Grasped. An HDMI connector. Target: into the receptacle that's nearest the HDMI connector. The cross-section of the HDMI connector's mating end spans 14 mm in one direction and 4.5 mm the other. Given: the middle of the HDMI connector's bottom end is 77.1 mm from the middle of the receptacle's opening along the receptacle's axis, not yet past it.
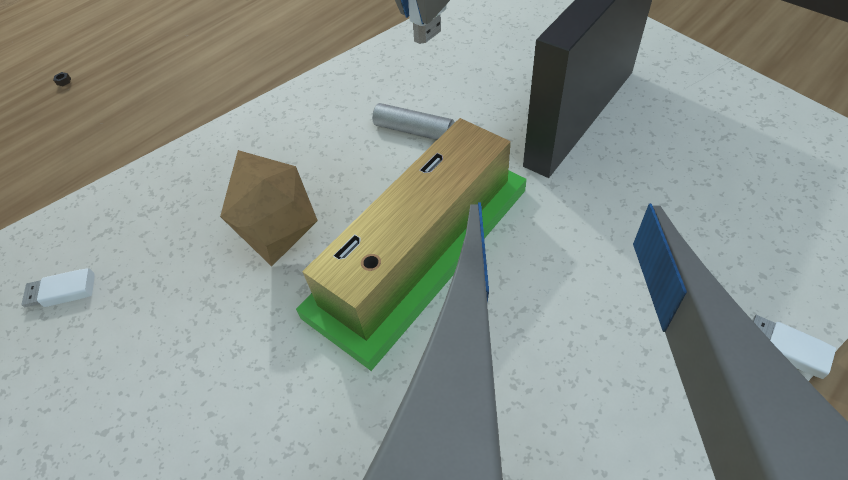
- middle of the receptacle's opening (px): (432, 163)
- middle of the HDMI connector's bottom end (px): (429, 35)
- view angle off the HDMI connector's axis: 58°
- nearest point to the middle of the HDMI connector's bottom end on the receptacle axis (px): (421, 32)
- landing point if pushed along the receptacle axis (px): (438, 167)
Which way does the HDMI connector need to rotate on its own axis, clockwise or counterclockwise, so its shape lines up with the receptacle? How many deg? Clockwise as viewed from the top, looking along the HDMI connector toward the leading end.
counterclockwise, 1°
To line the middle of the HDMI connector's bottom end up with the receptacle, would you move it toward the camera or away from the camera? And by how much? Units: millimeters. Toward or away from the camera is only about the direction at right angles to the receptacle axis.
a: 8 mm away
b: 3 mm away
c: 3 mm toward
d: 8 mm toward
b
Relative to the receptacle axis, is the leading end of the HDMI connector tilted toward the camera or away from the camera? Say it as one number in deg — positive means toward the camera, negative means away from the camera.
2
